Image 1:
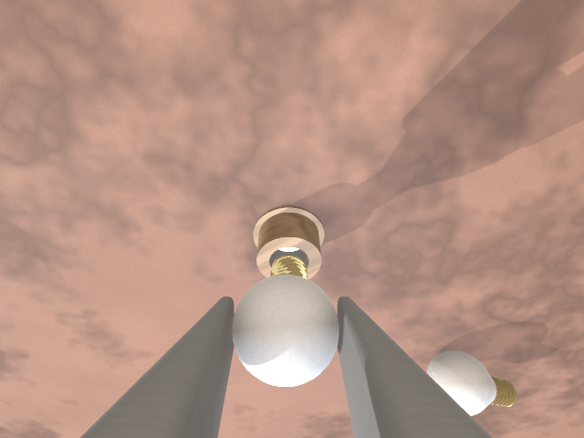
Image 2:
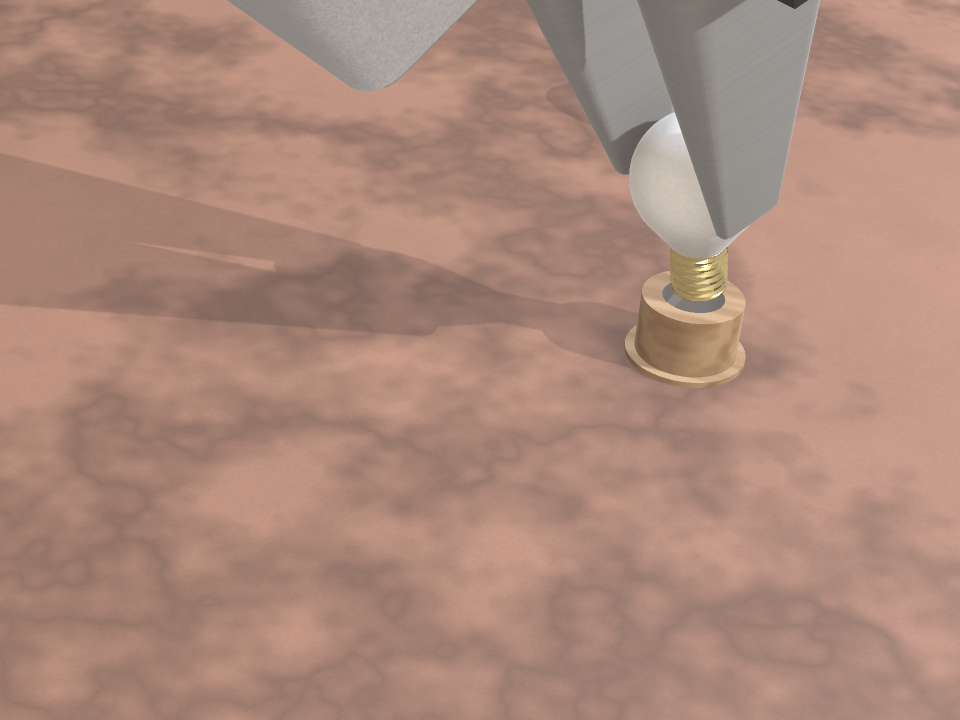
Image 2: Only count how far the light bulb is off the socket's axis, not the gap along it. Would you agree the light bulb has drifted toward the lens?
No
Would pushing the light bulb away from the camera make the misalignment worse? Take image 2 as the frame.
Yes
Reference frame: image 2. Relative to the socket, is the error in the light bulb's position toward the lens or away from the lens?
Away from the lens
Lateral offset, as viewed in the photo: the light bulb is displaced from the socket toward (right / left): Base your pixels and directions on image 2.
Right
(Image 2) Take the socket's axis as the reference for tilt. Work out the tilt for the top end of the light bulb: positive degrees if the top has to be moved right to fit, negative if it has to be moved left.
+7°
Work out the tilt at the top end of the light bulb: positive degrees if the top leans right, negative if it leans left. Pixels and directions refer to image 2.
-7°
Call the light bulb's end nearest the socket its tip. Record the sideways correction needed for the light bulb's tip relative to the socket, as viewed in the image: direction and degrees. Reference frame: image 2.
Left, 7°
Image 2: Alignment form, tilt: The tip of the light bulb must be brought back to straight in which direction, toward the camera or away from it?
The tip must be brought back 11° toward the camera.
